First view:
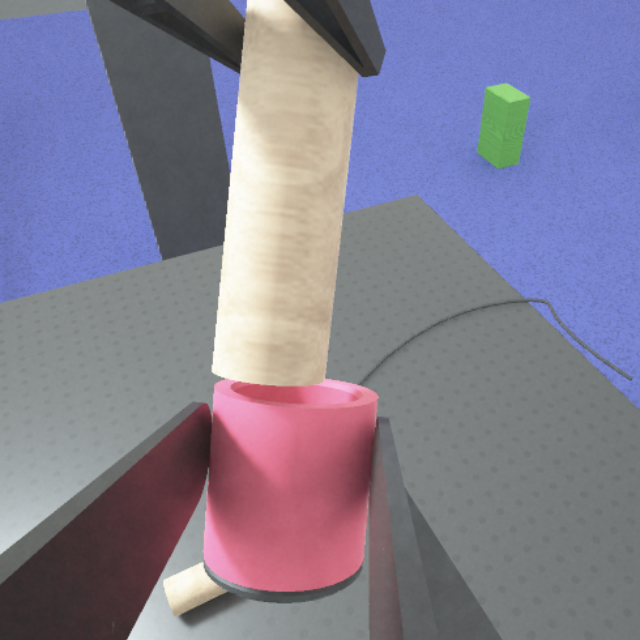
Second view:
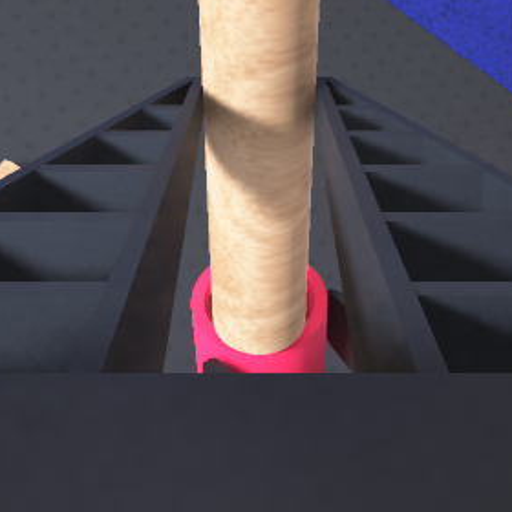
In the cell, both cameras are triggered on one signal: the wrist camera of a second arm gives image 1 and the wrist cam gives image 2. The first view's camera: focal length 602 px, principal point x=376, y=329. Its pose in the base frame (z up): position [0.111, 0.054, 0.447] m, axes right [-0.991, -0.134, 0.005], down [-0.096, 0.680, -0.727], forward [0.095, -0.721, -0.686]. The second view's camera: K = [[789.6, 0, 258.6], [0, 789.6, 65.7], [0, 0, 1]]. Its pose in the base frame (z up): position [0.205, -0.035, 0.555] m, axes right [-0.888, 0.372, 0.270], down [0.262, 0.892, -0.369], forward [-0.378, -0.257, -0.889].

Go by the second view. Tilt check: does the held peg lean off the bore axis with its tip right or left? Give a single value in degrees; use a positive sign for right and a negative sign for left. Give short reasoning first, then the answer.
Tip at x=259, y=316
50 mm back along its center line: x=259, y=161
If it were straight, that would be at x=253, y=164
The difference has a component of 5.3 px right
At about 4.48 px/mm, that's 5.3 / 4.48 = 1.2 mm
Its rear end leans asin(1.2 / 50) = 1° that way, so its tip points left
So: -1

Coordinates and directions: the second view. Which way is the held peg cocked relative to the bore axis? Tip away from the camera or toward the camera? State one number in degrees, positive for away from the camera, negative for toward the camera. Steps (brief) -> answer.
If it were straight, the held peg would be seen about 40° from end-on
It's seen about 41° from end-on
Its rear end leans 41 - 40 = 1° away from the camera, so its tip points toward the camera
So: -1

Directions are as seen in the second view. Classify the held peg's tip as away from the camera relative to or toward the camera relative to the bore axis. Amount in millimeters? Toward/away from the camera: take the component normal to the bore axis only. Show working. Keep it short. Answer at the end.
The second view: tip at x=259, y=316, bore at x=259, y=298
The first view: tip at x=269, y=374, bore at x=297, y=389
Let g be the gap along the axis, d the offset away from the second view's camera, and s the offset to the right in the second view
s ≈ -0.2 mm
In the second view it looks -4.4 mm out along the axis: 0.66 g + 0.75 d = -4.4
In the first view it looks 2.9 mm out along the axis: 0.98 g + 0.15 d - 0.12 s = 2.9
Solving: g = 4.4 mm, d = -9.8 mm
So: 9.8 mm toward
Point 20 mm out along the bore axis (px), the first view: x=304, y=302
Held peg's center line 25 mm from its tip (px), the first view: x=281, y=257
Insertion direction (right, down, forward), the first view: [-0.09, 0.99, 0.08]
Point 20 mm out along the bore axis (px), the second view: x=257, y=244
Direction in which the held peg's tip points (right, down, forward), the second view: [0.00, 0.86, 0.52]
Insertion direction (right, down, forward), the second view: [0.02, 0.85, 0.53]
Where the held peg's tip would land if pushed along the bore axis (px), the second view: x=259, y=327
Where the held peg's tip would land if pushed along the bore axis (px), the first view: x=267, y=394
